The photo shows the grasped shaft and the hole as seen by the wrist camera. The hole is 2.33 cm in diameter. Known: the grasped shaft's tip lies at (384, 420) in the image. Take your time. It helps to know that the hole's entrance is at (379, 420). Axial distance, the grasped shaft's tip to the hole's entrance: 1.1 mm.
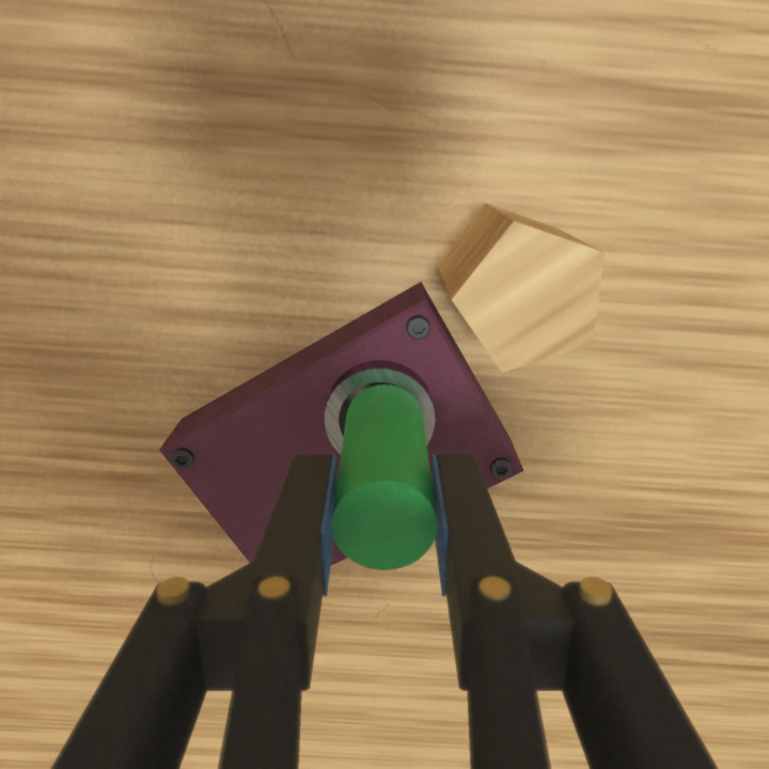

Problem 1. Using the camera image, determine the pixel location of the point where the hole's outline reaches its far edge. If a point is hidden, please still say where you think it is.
(379, 457)
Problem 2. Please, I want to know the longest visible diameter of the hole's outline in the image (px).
82
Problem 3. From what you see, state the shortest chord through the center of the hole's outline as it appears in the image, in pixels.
74
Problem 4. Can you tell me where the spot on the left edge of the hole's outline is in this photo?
(338, 420)
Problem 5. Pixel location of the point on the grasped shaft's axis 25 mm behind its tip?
(384, 463)
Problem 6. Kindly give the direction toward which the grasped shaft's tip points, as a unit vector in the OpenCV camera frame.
[0.00, -0.36, 0.93]
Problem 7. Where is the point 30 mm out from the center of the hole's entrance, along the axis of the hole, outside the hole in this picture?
(378, 473)
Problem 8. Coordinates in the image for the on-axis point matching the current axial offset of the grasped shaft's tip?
(379, 422)
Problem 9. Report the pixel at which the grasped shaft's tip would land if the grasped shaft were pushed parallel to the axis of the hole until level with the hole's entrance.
(384, 418)
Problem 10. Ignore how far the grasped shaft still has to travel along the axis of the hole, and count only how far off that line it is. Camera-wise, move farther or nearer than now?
Farther
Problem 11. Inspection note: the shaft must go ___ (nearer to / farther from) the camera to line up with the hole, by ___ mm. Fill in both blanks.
Farther from, 1 mm
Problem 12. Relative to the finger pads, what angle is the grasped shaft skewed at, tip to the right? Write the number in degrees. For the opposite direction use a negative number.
0
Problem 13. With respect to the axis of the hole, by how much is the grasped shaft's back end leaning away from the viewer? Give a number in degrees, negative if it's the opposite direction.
0
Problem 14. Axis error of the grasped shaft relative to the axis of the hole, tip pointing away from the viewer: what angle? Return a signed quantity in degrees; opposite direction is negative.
0
